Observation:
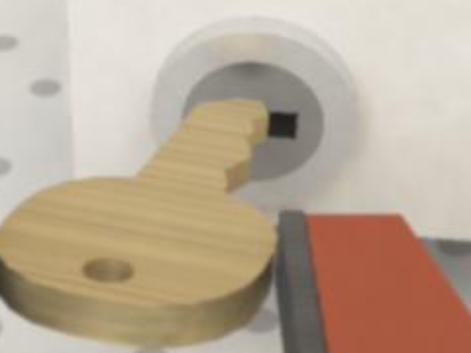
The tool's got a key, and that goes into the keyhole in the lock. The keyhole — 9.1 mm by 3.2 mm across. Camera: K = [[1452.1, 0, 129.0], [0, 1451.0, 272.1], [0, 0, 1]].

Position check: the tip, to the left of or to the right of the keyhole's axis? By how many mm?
left, 0.5 mm
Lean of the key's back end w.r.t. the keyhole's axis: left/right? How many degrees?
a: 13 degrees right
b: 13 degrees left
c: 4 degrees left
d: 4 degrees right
b
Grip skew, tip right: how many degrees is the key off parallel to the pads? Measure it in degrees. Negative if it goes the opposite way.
20
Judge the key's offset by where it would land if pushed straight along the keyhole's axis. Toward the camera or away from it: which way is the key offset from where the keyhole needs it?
Toward
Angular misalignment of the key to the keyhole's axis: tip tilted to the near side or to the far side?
far side
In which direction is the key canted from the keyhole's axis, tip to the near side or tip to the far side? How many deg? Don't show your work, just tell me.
far side, 11 degrees
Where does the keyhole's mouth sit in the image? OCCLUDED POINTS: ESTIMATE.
x=252, y=123
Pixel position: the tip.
x=248, y=112
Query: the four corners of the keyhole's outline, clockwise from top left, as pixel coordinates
x=208, y=107, x=298, y=112, x=296, y=138, x=207, y=133
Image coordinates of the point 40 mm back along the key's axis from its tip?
x=104, y=295
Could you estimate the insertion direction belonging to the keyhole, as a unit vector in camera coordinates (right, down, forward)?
[0.13, -0.63, 0.76]
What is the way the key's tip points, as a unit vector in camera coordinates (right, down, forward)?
[0.34, -0.43, 0.84]
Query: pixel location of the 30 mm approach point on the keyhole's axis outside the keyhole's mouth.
x=228, y=316
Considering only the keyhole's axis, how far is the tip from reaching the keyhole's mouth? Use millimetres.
4.3 mm
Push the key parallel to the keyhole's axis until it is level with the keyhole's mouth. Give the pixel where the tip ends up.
x=251, y=88
